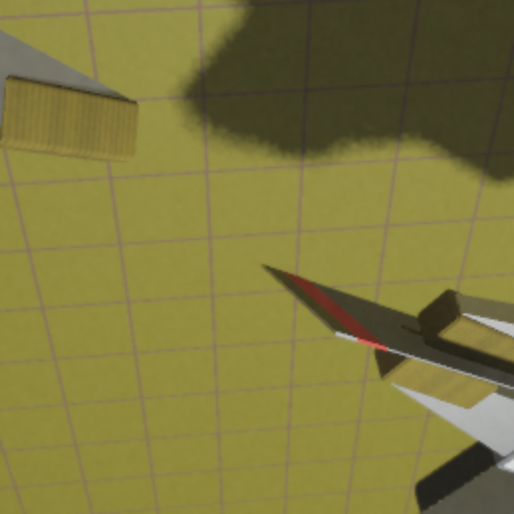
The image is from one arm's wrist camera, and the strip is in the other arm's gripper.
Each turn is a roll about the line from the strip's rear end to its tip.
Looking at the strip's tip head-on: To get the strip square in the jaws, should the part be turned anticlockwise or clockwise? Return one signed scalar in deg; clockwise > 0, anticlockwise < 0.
30

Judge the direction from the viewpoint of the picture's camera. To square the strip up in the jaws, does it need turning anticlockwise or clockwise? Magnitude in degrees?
30° clockwise
